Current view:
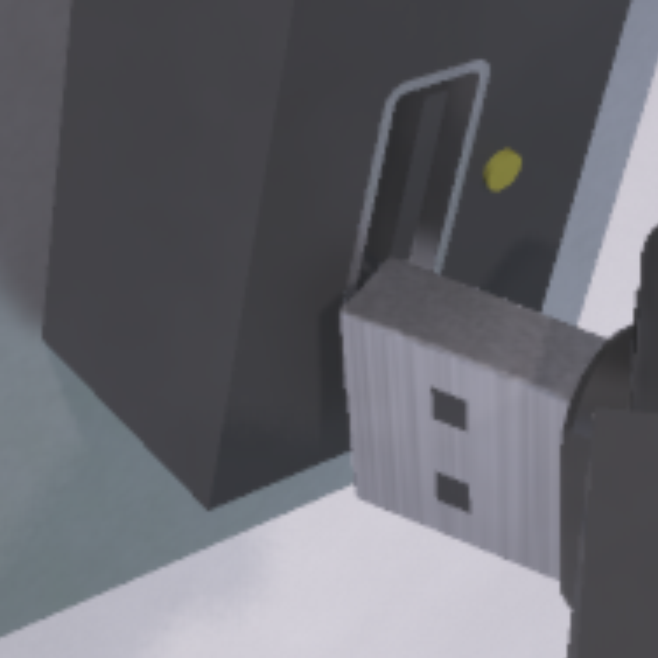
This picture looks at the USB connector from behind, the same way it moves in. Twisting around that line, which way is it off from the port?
Counterclockwise.

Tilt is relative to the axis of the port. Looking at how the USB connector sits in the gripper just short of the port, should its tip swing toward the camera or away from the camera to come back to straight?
Its tip should swing 5° away from the camera.

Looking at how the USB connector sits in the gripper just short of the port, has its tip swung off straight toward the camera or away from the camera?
Its tip has swung 5° toward the camera.

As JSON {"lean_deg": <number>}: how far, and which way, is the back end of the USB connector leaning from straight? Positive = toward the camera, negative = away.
{"lean_deg": -5}

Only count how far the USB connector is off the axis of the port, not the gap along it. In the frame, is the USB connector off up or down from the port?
down

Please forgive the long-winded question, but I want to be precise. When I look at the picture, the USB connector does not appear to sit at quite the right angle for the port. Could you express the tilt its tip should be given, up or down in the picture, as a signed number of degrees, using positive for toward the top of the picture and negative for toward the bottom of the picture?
+21°

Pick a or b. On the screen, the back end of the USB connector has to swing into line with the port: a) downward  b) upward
a

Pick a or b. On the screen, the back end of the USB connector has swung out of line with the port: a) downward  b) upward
b

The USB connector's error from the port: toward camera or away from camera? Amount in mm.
Away from camera, 4.8 mm.
